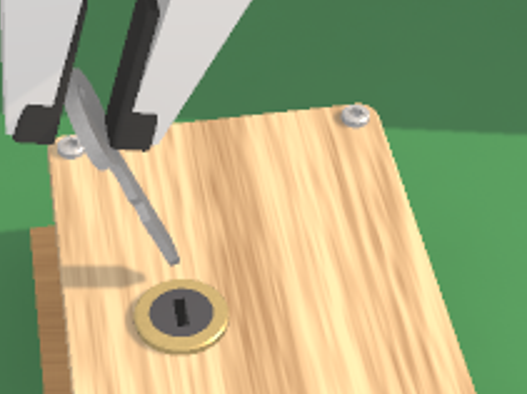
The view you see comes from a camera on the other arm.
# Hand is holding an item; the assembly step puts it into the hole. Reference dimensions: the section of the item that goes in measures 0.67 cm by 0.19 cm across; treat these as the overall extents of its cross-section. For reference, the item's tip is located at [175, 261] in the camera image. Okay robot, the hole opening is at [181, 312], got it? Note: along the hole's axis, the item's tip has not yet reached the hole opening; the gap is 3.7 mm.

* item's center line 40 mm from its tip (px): [94, 127]
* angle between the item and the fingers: 35°
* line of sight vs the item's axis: 45°
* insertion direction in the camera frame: [0.04, 0.72, 0.69]
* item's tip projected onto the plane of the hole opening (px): [175, 273]

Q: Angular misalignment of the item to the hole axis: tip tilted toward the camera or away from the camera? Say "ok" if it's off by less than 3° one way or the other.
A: ok

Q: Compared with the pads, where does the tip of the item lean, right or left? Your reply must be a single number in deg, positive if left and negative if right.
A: -35

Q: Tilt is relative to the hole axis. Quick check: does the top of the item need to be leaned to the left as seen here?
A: No.

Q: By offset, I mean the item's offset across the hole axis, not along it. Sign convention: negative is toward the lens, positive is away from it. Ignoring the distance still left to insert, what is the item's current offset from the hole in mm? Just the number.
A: 10.5

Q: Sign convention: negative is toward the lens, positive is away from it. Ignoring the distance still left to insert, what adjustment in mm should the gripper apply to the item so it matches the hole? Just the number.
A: -10.5
